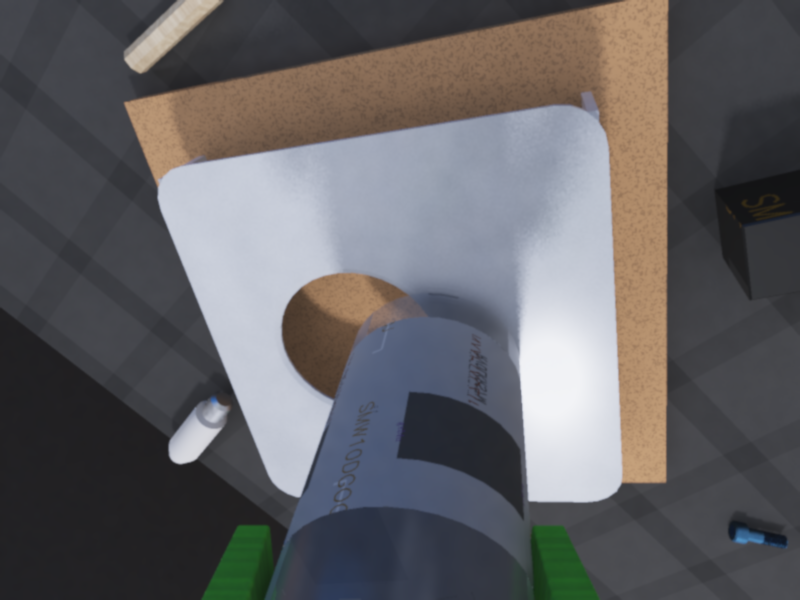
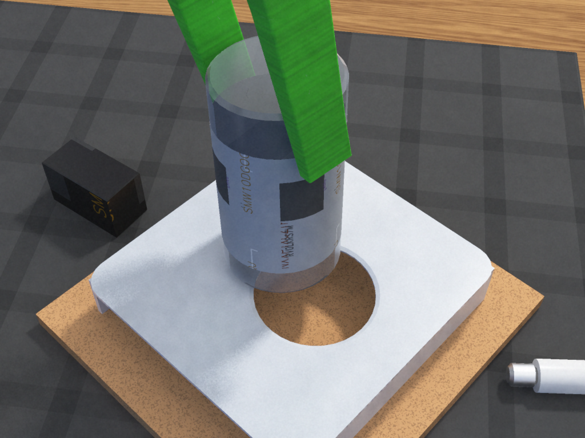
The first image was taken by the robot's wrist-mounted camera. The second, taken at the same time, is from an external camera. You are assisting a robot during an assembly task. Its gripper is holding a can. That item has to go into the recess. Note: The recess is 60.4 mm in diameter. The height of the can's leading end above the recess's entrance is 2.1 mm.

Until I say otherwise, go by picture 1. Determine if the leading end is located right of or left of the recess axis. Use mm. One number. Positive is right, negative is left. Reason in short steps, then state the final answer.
Leading end at (435, 361), recess at (357, 347)
Gap along the axis ≈ 2.1 mm
Pushed straight in, it lands at (436, 358)
Its miss has a component of 77.9 px right
Scale that way ≈ 2.75 px/mm
Offset = 77.9 / 2.75 = 28.3 mm
Answer: +28.3
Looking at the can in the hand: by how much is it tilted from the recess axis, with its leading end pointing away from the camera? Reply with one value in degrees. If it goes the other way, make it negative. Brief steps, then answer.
If it were straight, the can would be seen about 37° from end-on
It's seen about 38° from end-on
Its tail end leans 38 - 37 = 1° away from the camera, so its leading end points towards the camera
Answer: -1
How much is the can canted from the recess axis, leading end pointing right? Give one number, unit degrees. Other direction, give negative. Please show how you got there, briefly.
Leading end at (435, 361)
50 mm back along its center line: (420, 468)
If it were straight, that would be at (409, 463)
The difference has a component of 12.3 px right
At about 3.52 px/mm, that's 12.3 / 3.52 = 3.5 mm
Its tail end leans asin(3.5 / 50) = 4° that way, so its leading end points left
Answer: -4
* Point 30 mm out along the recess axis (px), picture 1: (333, 398)
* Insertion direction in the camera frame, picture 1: [0.20, -0.48, 0.85]
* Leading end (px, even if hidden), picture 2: (282, 249)
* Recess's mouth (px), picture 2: (314, 291)
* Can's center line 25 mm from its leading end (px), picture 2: (281, 215)
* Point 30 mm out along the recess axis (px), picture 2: (316, 254)
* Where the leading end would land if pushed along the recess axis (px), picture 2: (282, 252)
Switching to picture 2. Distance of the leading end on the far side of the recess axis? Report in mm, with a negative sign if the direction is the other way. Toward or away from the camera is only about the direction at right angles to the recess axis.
+24.2
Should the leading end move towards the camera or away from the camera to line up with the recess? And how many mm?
24.2 mm towards
